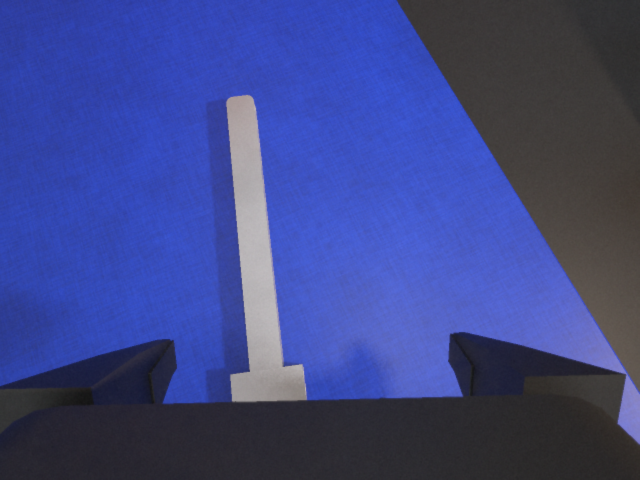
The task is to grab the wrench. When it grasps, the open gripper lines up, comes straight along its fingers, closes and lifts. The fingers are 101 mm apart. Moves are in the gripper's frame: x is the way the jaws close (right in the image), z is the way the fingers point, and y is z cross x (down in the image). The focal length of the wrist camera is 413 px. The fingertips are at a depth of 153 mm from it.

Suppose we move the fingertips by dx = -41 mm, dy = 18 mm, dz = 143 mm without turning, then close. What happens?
It's held firmly, and lifts cleanly.

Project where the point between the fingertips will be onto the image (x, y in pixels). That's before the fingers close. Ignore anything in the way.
(257, 273)

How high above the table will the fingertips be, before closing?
7 mm
